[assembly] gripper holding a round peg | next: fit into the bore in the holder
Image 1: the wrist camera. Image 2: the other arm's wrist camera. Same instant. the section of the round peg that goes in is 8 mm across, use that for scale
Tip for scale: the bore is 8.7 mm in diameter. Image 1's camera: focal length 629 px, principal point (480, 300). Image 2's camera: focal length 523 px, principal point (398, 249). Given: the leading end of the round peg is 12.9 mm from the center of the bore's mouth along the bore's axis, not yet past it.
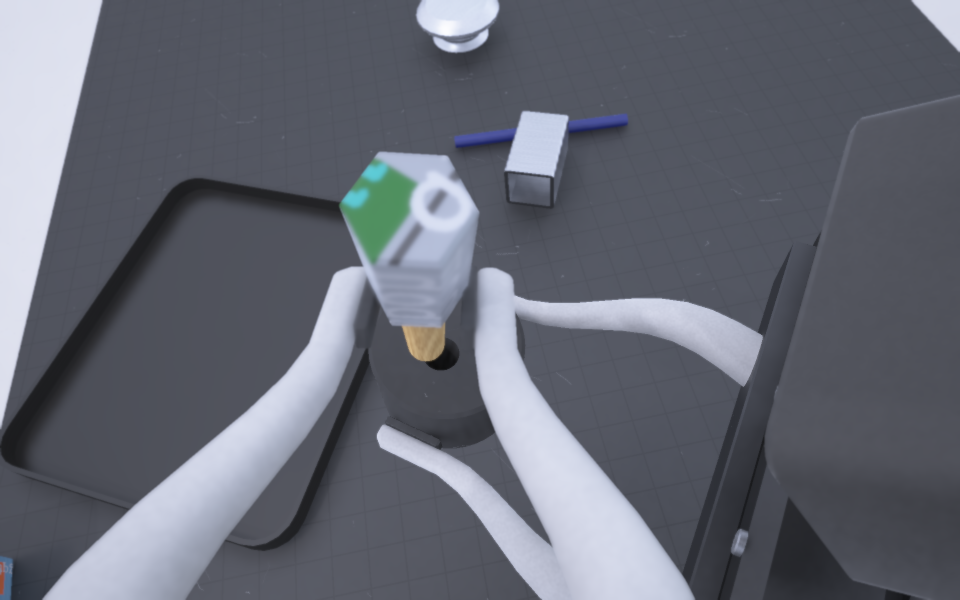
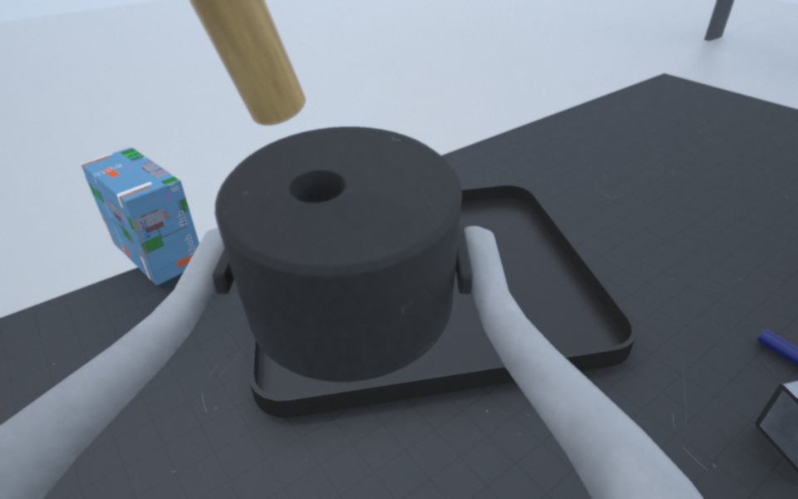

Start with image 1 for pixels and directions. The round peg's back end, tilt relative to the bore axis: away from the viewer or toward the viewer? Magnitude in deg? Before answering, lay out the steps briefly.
Tip at (426, 343)
50 mm back along its center line: (418, 278)
If it were straight, that would be at (401, 200)
The difference has a component of 72.8 px toward the viewer
At about 5.67 px/mm, that's 72.8 / 5.67 = 12.8 mm
Its back end leans asin(12.8 / 50) = 15° that way, so its tip points away from the viewer
Answer: 15° toward
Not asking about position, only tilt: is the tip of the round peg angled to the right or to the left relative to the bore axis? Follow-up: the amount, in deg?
1° left
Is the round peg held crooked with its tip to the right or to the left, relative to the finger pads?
Left
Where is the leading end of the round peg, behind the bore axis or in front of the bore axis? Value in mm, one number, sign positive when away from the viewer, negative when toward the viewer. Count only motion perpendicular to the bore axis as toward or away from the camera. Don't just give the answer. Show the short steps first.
Image 1: tip at (426, 343), bore at (441, 353)
Image 2: tip at (278, 106), bore at (317, 185)
Let g be the gap along the axis, d the offset away from image 1's camera, and s the offset to the right in image 1
s ≈ -3.0 mm
In image 1 it looks 2.7 mm out along the axis: 0.41 g + 0.91 d + 0.02 s = 2.7
In image 2 it looks 11.5 mm out along the axis: 0.82 g + 0.24 d - 0.52 s = 11.5
Solving: g = 12.9 mm, d = -2.8 mm
Answer: -2.8
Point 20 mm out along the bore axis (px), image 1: (436, 314)
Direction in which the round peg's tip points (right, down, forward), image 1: [-0.06, 0.25, 0.97]
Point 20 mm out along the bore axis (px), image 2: (299, 58)
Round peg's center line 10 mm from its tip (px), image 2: (247, 41)
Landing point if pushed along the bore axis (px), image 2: (292, 183)
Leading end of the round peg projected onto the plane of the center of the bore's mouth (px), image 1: (430, 366)
